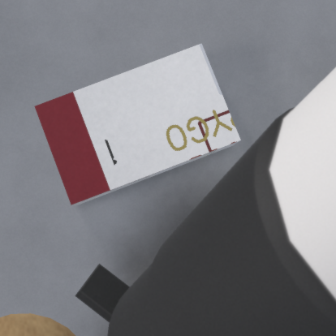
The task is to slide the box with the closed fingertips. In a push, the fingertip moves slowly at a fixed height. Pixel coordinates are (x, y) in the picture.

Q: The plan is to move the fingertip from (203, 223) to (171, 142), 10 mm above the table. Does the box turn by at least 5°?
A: Yes.
